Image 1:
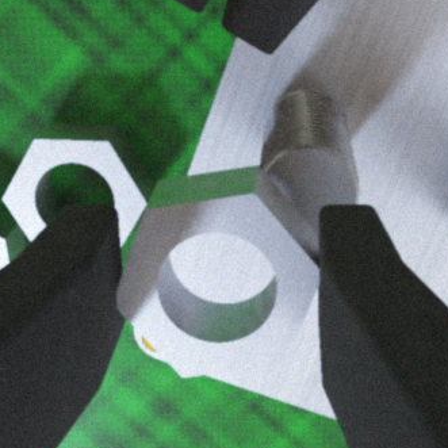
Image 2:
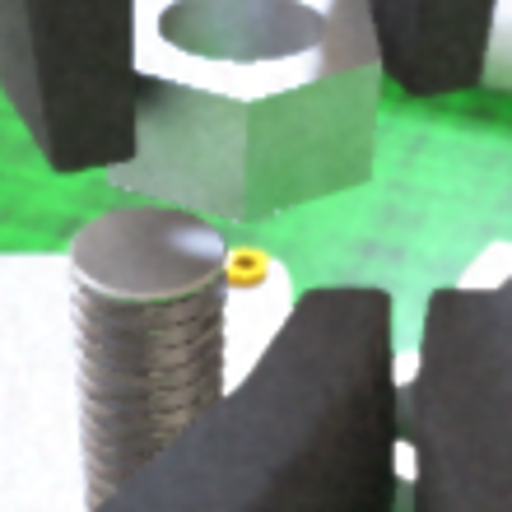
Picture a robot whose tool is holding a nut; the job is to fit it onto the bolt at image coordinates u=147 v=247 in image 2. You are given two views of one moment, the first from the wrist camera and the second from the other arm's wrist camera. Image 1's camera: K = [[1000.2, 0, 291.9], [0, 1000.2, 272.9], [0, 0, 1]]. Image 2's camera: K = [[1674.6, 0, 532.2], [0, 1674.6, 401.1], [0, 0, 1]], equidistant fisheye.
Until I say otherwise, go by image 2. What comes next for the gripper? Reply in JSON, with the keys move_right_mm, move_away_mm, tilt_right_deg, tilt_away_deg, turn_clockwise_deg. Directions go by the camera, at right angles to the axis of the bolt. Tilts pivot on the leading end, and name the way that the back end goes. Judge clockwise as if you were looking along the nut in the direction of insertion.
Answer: {"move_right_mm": -8.7, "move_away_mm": -12.0, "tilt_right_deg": 0, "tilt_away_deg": 0, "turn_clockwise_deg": 0}
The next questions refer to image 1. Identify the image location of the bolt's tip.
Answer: (308, 195)
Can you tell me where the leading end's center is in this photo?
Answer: (224, 253)
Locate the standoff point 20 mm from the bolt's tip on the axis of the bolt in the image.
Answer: (310, 241)
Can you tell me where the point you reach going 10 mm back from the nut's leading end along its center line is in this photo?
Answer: (219, 279)
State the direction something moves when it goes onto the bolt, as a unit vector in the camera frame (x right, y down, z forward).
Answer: [0.00, -0.38, 0.93]
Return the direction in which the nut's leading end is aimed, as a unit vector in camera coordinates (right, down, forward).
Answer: [0.01, -0.38, 0.92]
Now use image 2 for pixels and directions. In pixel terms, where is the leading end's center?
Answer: (236, 144)
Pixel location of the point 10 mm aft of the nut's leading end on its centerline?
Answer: (239, 56)
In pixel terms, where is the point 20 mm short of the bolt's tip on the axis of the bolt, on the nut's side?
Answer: (145, 63)
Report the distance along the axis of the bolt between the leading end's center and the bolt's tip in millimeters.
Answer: 4.2 mm
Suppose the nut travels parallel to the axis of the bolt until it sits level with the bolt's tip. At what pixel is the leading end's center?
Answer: (235, 179)
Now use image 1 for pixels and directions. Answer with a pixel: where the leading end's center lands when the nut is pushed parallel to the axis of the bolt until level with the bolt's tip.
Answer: (226, 243)
